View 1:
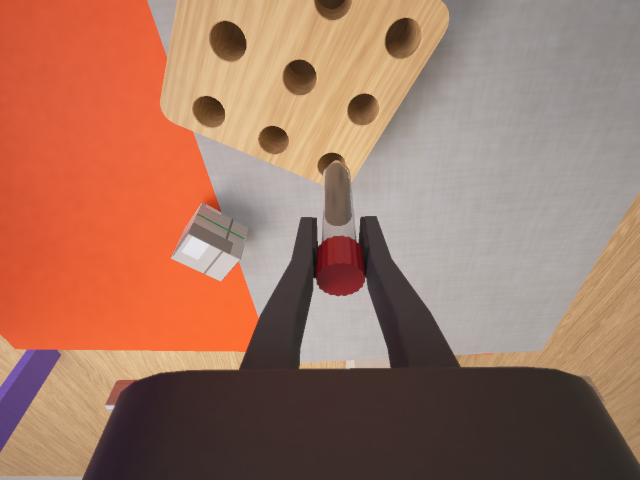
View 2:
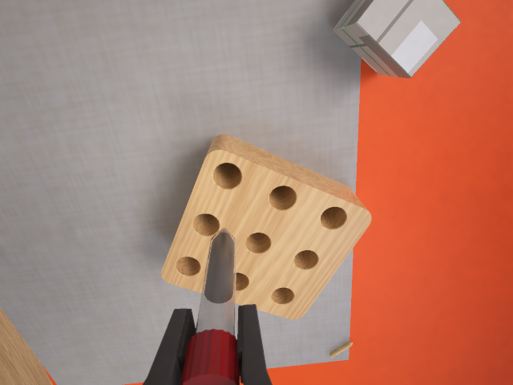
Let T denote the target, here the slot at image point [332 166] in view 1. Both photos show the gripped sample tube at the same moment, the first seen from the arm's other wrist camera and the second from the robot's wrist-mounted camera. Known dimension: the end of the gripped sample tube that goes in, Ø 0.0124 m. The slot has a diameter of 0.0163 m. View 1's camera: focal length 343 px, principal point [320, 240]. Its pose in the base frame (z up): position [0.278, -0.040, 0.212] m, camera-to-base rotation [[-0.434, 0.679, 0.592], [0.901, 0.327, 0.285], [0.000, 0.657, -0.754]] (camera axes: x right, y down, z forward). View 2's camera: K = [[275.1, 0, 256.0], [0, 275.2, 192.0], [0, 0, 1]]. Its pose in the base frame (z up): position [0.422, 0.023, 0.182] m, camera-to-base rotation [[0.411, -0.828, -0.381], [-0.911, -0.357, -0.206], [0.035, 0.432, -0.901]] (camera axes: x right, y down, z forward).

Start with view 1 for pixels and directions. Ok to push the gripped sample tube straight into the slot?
Not yet. Move the gripped sample tube 2 mm to the left and 17 mm away from the viewer. Then push it straight in.
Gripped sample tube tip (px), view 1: [336, 163]
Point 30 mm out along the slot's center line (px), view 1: [333, 195]
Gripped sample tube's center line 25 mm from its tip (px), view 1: [337, 191]
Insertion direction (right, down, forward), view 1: [0.00, -0.66, 0.75]
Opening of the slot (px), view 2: [227, 176]
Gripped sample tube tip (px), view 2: [224, 230]
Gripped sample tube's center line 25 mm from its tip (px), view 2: [221, 263]
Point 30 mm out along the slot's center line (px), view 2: [223, 200]
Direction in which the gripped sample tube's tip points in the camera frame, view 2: [-0.05, -0.43, 0.90]
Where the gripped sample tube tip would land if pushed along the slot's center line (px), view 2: [227, 203]
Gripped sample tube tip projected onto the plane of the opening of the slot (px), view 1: [334, 137]
